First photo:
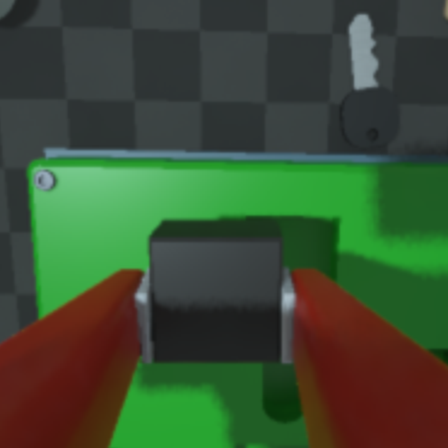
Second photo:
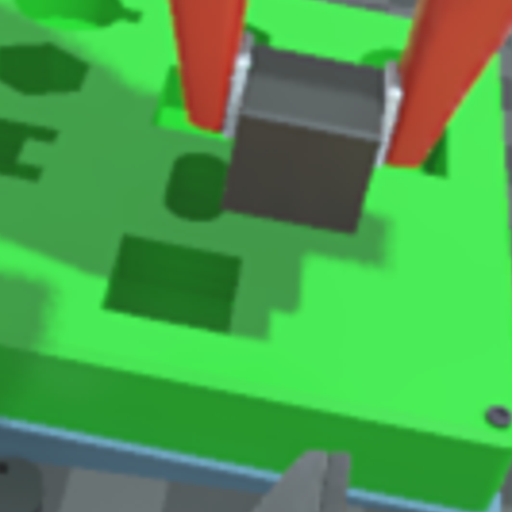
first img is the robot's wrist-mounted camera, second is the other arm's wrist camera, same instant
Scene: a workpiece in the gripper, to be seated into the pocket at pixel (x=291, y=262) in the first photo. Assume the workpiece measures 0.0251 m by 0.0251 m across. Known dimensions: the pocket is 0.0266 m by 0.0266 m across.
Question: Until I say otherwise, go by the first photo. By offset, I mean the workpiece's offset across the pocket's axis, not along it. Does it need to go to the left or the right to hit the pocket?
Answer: right
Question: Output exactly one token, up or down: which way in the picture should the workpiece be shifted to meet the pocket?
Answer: down
